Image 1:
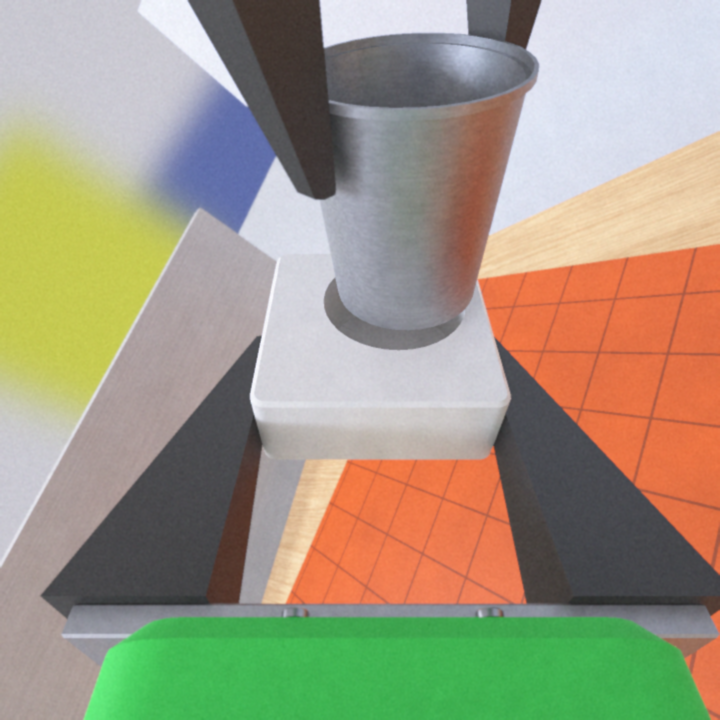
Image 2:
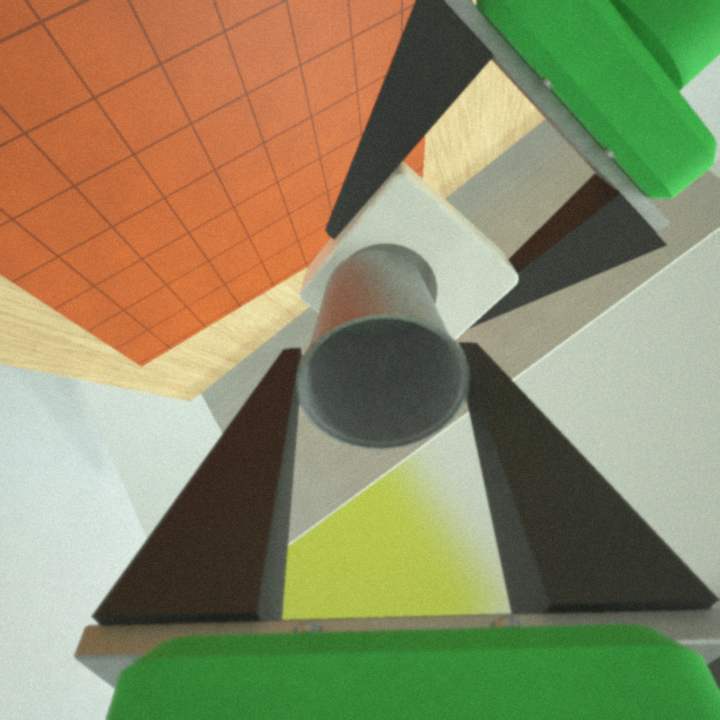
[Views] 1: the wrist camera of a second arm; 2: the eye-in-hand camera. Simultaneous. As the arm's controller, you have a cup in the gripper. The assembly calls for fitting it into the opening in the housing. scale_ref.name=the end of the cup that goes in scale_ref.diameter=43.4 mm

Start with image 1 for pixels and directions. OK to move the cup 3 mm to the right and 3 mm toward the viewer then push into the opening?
Not yet. That move goes the wrong way. Swing the cup's rear end 3.1 deg to the right, pivoting on its leading end. Move the cup 3 mm to the left and 3 mm toward the viewer. Then push it straight in.
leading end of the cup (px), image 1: (405, 283)
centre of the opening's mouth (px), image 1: (394, 299)
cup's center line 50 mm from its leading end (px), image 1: (409, 121)
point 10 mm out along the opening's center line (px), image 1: (396, 274)
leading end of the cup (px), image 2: (375, 297)
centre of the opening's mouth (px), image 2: (384, 293)
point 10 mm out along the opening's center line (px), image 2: (385, 304)
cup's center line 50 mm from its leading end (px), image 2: (380, 366)
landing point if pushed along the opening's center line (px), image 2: (375, 293)
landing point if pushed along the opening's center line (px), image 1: (404, 294)

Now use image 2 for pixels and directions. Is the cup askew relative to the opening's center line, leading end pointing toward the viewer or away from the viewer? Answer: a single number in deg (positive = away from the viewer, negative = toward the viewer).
-2.0

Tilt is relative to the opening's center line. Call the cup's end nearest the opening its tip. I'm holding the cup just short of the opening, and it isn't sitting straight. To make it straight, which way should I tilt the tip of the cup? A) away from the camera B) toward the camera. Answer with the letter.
A

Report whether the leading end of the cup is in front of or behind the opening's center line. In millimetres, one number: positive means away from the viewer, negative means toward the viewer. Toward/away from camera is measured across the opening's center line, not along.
0
